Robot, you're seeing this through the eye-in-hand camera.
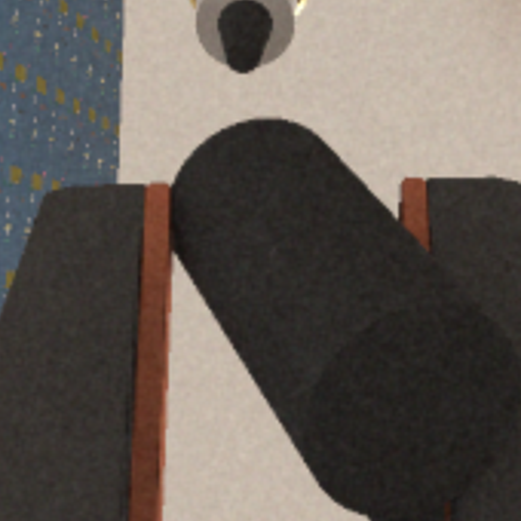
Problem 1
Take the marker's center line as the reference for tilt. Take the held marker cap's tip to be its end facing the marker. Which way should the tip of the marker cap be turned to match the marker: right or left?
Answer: Right
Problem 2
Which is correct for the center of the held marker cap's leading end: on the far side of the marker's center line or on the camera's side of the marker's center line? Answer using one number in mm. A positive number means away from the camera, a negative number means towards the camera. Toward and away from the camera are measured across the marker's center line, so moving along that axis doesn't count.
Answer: 2.3
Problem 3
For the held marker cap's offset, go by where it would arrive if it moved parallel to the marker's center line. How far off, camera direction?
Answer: 2.3 mm too far from the camera.
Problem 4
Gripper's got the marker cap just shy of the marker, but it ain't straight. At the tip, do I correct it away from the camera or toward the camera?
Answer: Toward
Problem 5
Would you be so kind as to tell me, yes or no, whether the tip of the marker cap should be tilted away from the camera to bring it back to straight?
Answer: No
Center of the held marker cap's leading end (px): (254, 203)
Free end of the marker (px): (243, 57)
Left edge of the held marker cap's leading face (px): (164, 213)
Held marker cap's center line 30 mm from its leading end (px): (410, 405)
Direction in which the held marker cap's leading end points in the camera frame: [-0.38, -0.25, 0.89]
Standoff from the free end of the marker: 20.2 mm
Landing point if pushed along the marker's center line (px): (259, 82)
